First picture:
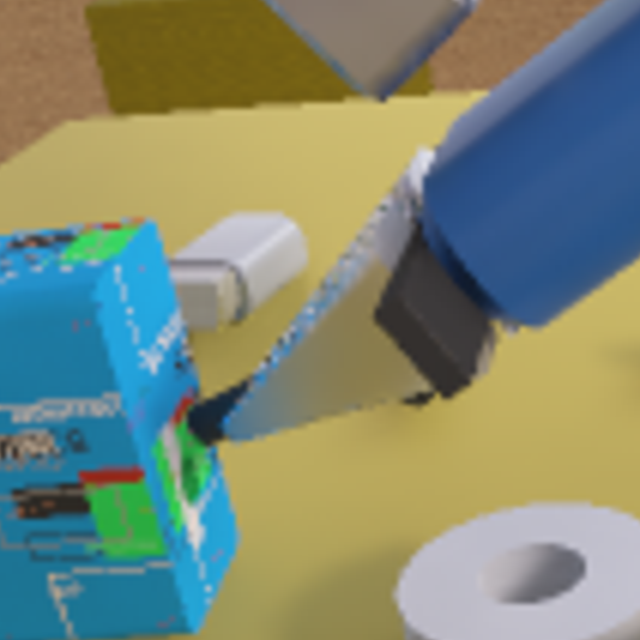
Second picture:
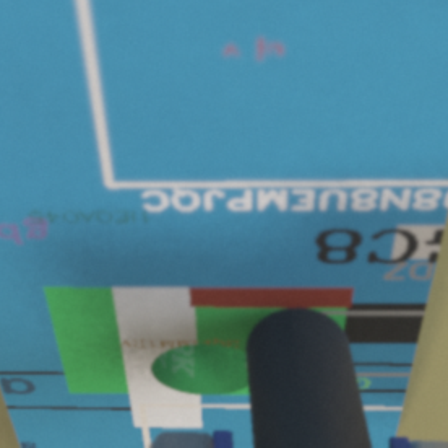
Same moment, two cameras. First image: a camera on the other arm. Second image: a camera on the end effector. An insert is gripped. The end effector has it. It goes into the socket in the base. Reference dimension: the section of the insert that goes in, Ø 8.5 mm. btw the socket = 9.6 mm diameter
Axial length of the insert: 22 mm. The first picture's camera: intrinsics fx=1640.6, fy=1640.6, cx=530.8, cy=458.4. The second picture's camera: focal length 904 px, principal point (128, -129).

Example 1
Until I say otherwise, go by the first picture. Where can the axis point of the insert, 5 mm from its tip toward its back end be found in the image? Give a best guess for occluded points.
(220, 417)
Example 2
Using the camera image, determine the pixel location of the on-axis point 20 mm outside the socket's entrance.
(290, 472)
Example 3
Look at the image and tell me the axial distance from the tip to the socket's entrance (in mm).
2 mm
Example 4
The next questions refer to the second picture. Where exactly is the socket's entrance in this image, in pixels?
(205, 370)
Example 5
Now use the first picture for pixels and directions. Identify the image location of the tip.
(199, 427)
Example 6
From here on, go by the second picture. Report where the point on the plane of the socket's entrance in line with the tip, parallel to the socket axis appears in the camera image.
(295, 329)
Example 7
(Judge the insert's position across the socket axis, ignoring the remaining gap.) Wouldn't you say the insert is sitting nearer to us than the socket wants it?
Yes
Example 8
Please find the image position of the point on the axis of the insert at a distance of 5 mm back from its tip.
(305, 401)
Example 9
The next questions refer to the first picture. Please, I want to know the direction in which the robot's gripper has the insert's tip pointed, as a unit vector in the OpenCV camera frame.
[-0.86, 0.40, 0.30]
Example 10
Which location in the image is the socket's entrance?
(189, 480)
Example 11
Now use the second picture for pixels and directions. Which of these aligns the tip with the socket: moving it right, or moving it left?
left
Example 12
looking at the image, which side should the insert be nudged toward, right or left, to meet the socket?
left
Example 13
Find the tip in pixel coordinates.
(297, 351)
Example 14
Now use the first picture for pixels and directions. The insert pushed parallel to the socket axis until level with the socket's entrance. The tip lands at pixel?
(191, 428)
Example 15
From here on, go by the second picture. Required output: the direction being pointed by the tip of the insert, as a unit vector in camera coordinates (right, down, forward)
[0.06, -0.26, 0.96]
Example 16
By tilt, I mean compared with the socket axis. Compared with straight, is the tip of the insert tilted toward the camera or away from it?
The tip is tilted 22° away from the camera.
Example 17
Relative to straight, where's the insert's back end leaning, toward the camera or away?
It's leaning toward the camera.
